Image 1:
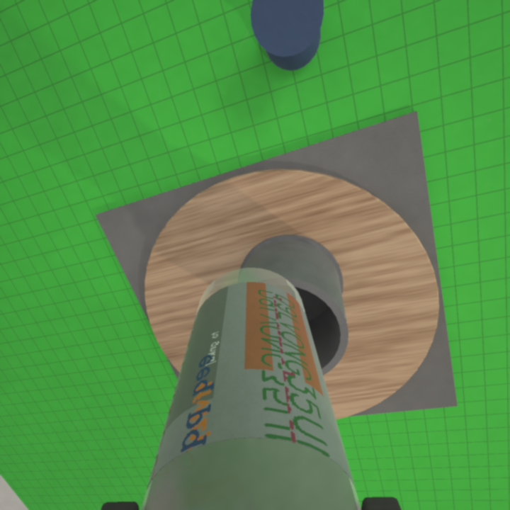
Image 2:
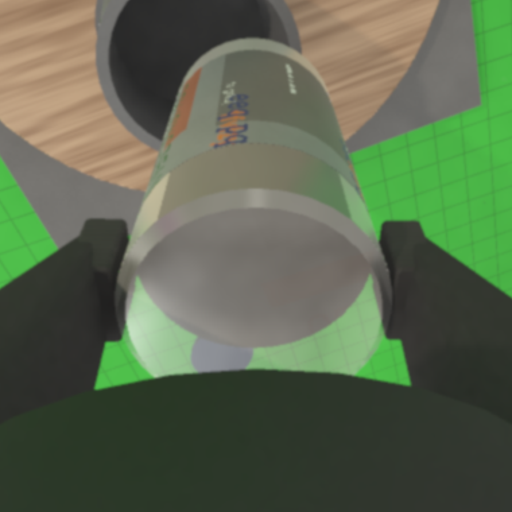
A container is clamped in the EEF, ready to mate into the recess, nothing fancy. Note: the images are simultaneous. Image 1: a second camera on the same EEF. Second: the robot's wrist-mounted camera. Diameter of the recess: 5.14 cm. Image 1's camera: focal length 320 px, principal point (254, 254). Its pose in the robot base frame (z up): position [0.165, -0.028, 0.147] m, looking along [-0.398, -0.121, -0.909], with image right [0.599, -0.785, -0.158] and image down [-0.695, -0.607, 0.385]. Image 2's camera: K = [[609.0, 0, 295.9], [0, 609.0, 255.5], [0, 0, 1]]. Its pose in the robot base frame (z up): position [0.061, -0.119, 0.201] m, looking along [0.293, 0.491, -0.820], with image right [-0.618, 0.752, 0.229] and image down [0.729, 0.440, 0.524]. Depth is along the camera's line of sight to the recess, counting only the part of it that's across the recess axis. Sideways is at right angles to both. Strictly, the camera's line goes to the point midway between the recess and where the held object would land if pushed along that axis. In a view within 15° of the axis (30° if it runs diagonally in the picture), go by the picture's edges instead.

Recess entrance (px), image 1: (283, 334)
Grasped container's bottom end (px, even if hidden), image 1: (251, 312)
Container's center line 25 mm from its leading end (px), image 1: (251, 350)
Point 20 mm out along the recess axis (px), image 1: (279, 364)
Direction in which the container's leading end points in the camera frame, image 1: [-0.01, -0.39, 0.92]
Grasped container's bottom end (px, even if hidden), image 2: (254, 115)
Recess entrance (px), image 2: (202, 65)
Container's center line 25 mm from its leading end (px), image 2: (254, 148)
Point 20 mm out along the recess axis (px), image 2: (210, 86)
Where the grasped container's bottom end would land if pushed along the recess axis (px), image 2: (251, 110)
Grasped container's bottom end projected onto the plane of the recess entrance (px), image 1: (252, 306)

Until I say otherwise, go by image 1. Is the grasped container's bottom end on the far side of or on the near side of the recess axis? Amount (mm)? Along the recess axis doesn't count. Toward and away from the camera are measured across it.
Near side, 11 mm

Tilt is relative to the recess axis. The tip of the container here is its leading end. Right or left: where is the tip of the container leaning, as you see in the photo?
left

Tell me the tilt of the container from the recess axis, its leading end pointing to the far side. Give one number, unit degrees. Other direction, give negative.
2

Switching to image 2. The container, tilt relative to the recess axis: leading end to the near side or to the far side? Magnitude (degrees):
Far side, 4°

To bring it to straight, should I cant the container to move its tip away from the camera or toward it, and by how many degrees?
Tip toward the camera, 4°
